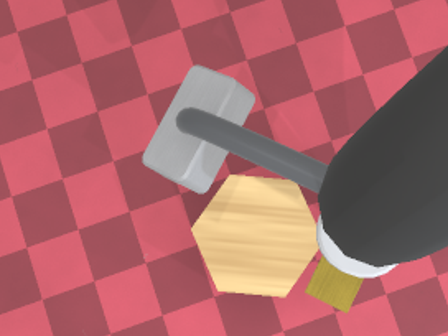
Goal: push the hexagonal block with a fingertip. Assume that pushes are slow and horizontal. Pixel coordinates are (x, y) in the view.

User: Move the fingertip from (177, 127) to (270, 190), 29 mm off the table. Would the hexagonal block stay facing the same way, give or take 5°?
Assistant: No.
